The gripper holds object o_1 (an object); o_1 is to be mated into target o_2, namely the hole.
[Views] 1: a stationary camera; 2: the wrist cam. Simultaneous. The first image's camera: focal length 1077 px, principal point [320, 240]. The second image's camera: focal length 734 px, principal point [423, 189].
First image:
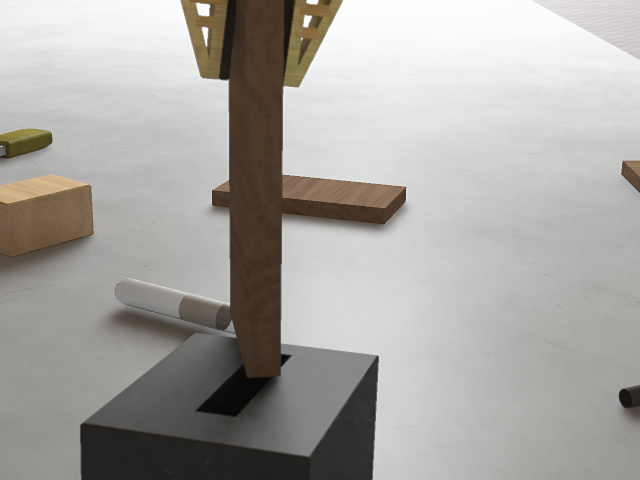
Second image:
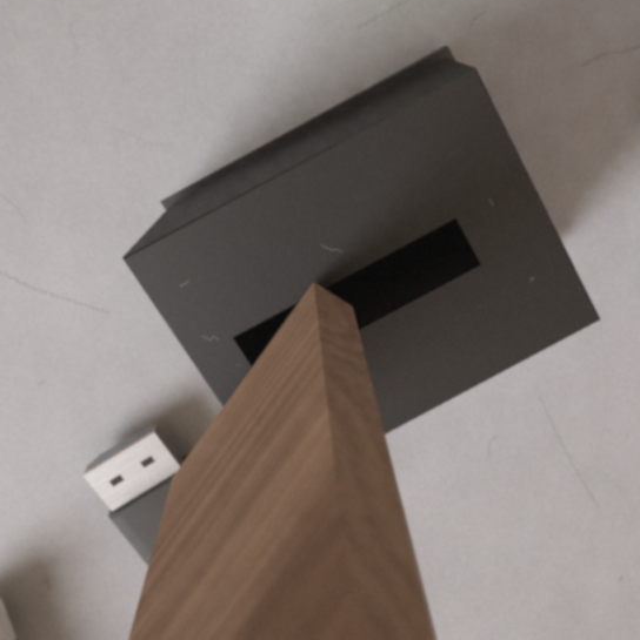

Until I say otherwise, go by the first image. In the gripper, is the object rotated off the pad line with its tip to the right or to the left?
Right
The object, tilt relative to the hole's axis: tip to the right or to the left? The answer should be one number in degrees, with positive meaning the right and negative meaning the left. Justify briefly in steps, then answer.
Tip at [253, 343]
50 mm back along its center line: [253, 110]
If it were straight, that would be at [259, 107]
The difference has a component of 5.4 px to the left
At about 5.02 px/mm, that's 5.4 / 5.02 = 1.1 mm
Its rear end leans asin(1.1 / 50) = 1° that way, so its tip points to the right
=> 1
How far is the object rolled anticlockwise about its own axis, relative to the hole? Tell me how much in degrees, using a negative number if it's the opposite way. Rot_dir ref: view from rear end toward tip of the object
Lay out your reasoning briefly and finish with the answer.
Across its tip, its midline runs from [238, 344] to [269, 342]
Matched to the hole, that would run from [239, 341] to [268, 345]
So it's rolled about 26° anticlockwise
=> 26
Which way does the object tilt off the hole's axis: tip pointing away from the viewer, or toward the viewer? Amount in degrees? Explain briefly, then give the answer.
If it were straight, the object would be seen about 71° from end-on
It's seen about 67° from end-on
Its rear end leans 71 - 67 = 4° toward the viewer, so its tip points away from the viewer
=> Away, 4 degrees
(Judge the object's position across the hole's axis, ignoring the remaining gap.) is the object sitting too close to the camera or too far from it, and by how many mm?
too far from the camera, 18.4 mm
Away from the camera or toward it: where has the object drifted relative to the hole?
Away from it
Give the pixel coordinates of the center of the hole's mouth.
[247, 381]
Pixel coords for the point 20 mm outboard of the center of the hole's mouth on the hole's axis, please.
[249, 282]
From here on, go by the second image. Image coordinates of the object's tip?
[262, 391]
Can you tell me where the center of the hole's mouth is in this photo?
[357, 300]
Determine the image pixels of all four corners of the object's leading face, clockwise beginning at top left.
[313, 281], [352, 306], [213, 497], [172, 476]
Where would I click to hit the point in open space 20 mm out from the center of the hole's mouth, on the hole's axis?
[361, 365]
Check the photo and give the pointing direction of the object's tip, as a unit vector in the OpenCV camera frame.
[-0.18, -0.18, 0.97]
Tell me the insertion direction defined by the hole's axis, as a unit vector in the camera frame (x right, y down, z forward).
[-0.11, -0.22, 0.97]
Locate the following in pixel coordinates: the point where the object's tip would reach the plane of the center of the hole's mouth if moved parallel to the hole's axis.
[263, 386]
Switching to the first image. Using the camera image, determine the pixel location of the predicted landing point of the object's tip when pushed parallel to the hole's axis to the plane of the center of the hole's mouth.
[253, 350]
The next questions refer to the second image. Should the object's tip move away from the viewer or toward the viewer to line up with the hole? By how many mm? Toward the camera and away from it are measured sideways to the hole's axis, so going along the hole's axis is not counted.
Toward, 13.9 mm
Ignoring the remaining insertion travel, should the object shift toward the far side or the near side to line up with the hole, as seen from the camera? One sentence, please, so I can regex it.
It should shift toward the near side.
